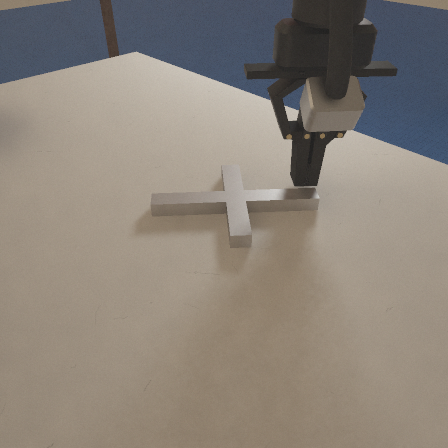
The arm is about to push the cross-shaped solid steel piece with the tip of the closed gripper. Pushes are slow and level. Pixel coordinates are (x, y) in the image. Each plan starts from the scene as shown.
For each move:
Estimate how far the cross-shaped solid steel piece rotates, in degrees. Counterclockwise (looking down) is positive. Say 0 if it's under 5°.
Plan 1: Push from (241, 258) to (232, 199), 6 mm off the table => 0
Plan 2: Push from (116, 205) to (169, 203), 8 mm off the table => 0
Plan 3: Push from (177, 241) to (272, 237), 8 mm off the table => 33
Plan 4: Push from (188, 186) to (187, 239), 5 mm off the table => 46
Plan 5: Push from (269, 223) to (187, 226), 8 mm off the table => -47
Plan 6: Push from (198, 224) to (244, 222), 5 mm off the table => 20
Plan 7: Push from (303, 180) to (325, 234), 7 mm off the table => -42
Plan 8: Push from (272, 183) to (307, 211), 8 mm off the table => -27
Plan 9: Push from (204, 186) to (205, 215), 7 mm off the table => 27
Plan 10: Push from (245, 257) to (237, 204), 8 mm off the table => 0
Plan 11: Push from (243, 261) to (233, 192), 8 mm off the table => 0
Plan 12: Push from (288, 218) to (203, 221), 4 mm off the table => -30
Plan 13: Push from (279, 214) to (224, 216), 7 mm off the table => -17
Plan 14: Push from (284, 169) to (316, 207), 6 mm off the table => -21
